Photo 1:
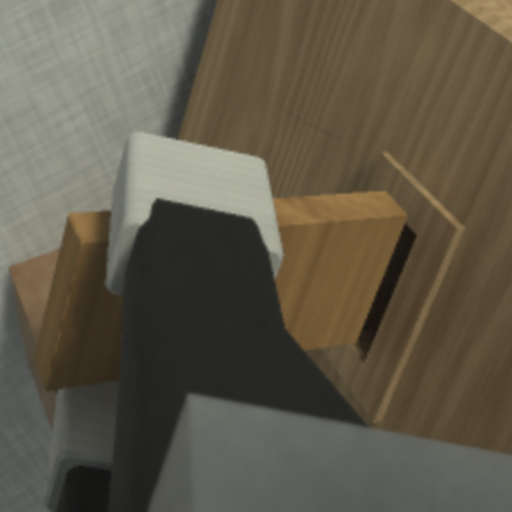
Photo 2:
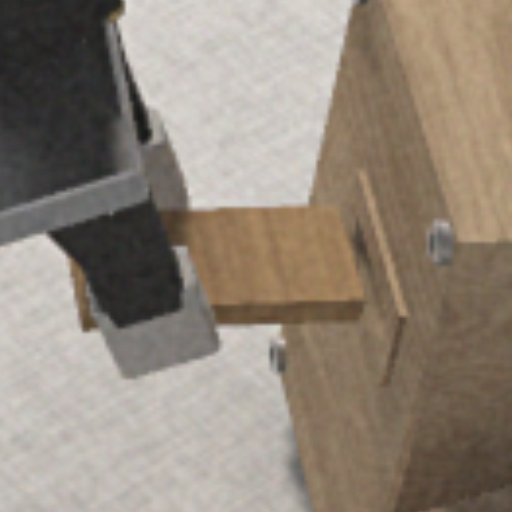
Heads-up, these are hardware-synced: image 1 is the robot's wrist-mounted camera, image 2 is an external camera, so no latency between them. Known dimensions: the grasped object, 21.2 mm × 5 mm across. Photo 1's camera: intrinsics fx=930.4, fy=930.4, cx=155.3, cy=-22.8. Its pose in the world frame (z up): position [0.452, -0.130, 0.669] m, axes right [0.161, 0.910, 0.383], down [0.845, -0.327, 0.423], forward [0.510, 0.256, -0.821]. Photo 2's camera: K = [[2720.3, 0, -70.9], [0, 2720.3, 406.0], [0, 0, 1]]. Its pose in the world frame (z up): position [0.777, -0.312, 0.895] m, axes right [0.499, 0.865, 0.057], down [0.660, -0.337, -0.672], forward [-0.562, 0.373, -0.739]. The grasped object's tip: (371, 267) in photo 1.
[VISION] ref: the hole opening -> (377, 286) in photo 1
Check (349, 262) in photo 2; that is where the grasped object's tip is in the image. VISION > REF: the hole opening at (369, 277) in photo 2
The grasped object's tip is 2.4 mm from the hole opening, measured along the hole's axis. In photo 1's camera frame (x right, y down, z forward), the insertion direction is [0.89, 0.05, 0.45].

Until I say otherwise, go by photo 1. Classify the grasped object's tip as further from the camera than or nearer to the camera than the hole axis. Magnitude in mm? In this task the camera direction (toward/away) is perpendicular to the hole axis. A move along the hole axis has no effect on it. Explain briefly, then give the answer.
Photo 1: tip at (371, 267), hole at (377, 286)
Photo 2: tip at (349, 262), hole at (369, 277)
Let g be the gap along the axis, d the offset away from photo 1's camera, and s the offset downward in photo 1
s ≈ -2.5 mm
In photo 1 it looks 0.3 mm out along the axis: 0.78 g + 0.63 d + 0.01 s = 0.3
In photo 2 it looks -2.6 mm across the axis (down is positive): 1.0 d + 0.01 s = -2.6
Solving: g = 2.5 mm, d = -2.6 mm
=> nearer, 2.6 mm
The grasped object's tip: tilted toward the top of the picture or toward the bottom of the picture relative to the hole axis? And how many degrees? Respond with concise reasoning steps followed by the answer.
Tip at (371, 267)
30 mm back along its center line: (171, 290)
If it were straight, that would be at (171, 288)
The difference has a component of 2.0 px toward the bottom of the picture
At about 8.89 px/mm, that's 2.0 / 8.89 = 0.2 mm
Its tail end leans asin(0.2 / 30) = 0° that way
=> 0°
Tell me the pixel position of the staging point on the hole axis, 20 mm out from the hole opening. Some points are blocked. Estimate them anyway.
(252, 301)
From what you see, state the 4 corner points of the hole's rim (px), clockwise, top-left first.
(391, 207), (417, 235), (363, 364), (341, 333)
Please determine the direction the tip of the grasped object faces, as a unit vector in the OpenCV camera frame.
[0.90, 0.05, 0.44]
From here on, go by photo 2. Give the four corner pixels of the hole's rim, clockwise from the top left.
(358, 216), (386, 315), (380, 340), (352, 242)
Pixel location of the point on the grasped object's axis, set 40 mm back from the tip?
(101, 270)
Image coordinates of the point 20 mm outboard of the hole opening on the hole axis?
(245, 281)
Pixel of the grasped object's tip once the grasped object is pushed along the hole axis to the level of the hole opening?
(364, 261)
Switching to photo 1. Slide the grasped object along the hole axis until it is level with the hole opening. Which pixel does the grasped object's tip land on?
(386, 265)
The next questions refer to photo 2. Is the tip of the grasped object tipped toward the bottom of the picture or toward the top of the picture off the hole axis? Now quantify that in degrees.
0°
